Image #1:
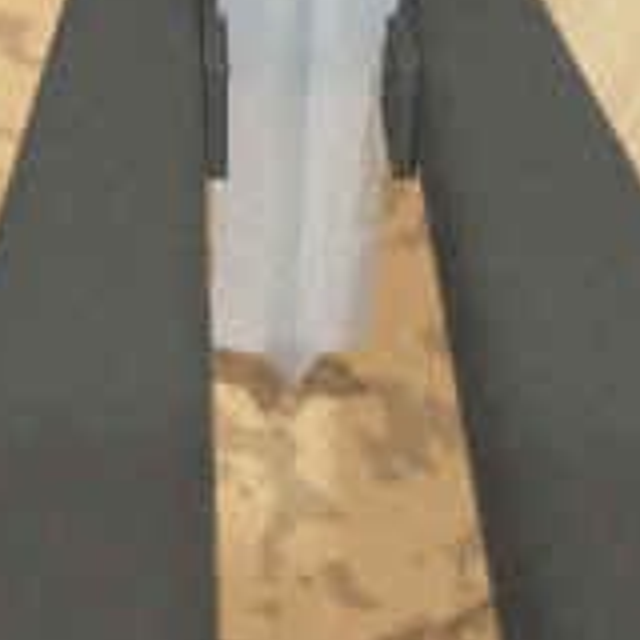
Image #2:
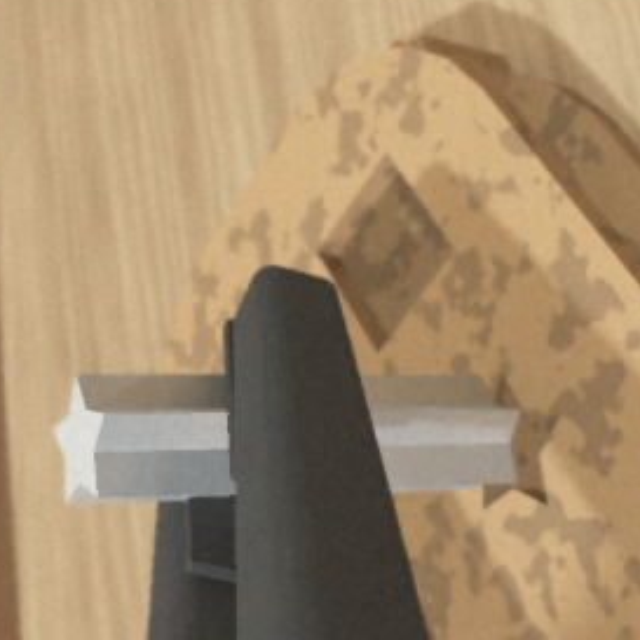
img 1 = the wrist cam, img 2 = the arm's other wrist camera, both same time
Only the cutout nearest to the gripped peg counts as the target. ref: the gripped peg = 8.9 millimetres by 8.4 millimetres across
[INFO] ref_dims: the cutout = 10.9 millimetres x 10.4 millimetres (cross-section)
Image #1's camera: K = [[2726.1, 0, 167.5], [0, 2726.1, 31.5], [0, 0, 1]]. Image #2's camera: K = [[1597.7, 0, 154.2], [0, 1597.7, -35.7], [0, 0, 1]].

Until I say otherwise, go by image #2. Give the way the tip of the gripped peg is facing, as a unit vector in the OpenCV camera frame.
[0.90, 0.11, 0.43]

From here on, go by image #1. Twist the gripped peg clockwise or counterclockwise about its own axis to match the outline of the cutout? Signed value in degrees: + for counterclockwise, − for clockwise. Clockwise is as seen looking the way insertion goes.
-1

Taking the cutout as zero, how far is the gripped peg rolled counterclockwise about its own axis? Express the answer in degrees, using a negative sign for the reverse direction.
1

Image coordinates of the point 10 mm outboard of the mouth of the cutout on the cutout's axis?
(312, 248)

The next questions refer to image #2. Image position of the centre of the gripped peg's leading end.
(488, 435)

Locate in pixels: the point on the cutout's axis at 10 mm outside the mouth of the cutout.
(417, 440)

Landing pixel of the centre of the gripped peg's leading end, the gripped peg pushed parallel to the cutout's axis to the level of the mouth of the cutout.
(506, 436)

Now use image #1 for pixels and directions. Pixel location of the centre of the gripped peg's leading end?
(290, 326)

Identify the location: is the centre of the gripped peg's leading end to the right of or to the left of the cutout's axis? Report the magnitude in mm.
right, 0.1 mm

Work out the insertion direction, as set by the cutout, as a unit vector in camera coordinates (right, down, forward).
[-0.16, 0.67, 0.72]

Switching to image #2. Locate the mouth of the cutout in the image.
(509, 446)

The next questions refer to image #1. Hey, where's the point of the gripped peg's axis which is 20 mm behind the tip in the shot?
(302, 71)

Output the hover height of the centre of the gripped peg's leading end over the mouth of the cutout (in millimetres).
2.1 mm

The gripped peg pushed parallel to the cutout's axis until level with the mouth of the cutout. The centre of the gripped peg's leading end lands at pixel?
(283, 348)

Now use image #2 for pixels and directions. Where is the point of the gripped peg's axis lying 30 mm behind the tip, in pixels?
(142, 442)

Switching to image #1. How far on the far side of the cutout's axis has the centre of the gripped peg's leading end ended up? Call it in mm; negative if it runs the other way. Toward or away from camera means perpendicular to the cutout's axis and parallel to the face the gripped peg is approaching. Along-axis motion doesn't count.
0.7

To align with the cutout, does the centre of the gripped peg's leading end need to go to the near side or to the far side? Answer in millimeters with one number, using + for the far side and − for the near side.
-0.7

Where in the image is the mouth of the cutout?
(277, 357)

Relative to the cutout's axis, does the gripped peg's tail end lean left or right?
left

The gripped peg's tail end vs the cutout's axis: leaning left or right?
left

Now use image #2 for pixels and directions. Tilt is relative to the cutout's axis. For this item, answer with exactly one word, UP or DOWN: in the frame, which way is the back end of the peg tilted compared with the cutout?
DOWN
